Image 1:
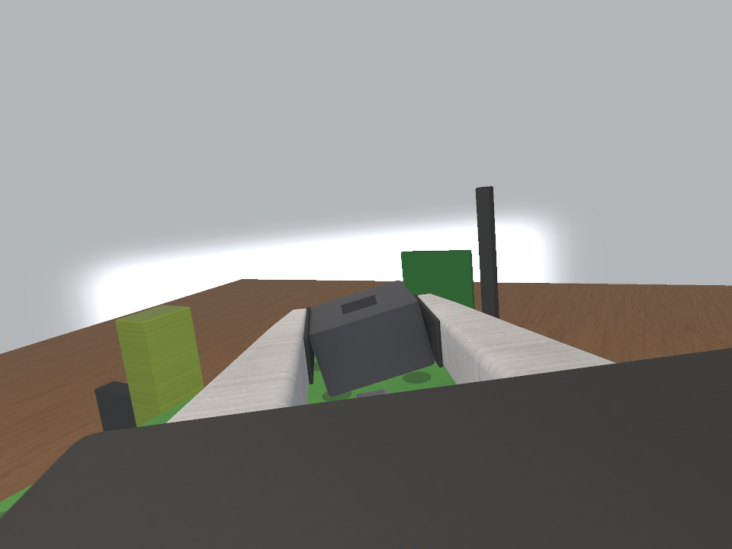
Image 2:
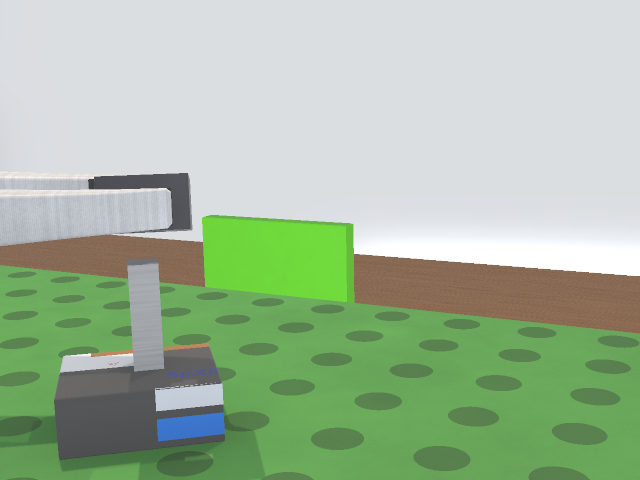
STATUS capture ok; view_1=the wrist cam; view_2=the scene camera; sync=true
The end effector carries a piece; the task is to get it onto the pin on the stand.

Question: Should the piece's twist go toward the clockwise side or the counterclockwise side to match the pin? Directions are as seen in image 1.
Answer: counterclockwise

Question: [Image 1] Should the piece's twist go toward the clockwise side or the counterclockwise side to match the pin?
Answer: counterclockwise

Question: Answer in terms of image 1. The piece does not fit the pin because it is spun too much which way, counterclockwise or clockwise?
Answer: clockwise

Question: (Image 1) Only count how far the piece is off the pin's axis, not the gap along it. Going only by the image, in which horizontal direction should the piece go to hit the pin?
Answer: Leftward

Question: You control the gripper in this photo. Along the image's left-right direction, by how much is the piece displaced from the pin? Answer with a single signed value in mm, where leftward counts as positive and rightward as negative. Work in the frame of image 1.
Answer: -1.5 mm

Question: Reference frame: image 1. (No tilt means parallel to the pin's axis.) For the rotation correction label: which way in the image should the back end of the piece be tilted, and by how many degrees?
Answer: Right, 11°

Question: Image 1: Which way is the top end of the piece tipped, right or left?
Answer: It's tipped left.

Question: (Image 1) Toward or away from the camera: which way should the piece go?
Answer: Toward the camera

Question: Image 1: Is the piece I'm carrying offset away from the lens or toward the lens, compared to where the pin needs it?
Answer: It's offset away from the lens.
